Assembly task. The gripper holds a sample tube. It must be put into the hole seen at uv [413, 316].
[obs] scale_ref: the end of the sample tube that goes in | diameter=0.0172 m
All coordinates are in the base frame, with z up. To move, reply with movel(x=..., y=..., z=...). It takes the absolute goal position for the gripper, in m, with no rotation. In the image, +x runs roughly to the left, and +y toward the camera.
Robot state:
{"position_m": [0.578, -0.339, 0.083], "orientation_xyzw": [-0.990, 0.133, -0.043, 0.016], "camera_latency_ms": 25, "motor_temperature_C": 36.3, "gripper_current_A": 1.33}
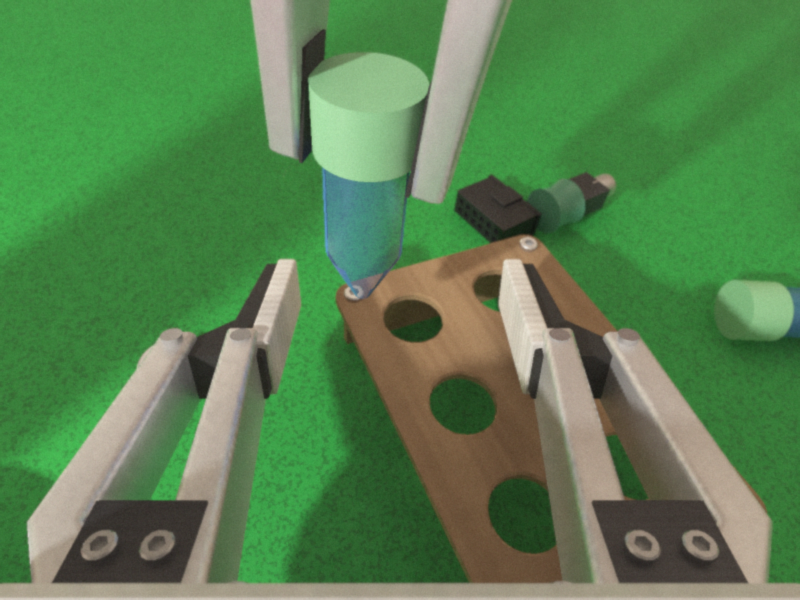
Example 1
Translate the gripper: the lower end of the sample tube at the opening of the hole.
movel(x=0.563, y=-0.350, z=0.061)

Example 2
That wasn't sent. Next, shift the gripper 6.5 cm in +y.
movel(x=0.578, y=-0.274, z=0.083)
